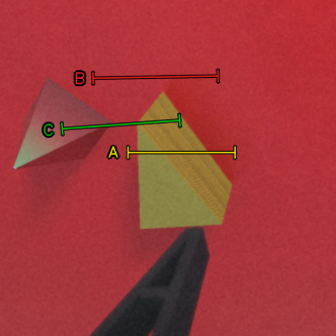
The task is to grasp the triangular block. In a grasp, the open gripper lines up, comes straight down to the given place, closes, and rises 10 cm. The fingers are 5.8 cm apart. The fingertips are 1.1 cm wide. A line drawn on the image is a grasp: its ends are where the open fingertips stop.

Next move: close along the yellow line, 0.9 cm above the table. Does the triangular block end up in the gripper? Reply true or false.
true
